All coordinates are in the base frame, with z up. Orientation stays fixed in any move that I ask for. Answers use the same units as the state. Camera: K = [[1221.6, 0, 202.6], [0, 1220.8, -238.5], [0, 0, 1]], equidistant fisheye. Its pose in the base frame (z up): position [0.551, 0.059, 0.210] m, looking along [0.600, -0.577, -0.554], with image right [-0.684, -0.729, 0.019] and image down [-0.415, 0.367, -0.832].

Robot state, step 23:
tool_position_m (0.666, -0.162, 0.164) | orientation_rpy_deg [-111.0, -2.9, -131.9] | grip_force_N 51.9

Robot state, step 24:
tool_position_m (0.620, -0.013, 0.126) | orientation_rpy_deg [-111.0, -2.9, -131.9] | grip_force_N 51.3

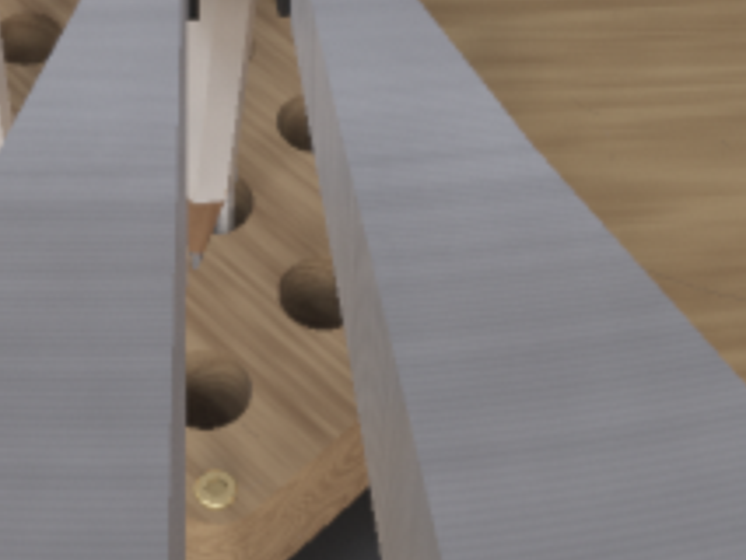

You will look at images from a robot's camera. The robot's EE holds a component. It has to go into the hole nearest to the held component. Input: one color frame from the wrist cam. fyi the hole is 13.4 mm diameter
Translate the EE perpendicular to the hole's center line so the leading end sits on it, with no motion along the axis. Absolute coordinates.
(0.614, -0.010, 0.126)

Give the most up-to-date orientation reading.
[-111.0, -2.9, -131.9]

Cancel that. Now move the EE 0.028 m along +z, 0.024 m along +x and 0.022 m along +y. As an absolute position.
(0.644, 0.009, 0.154)
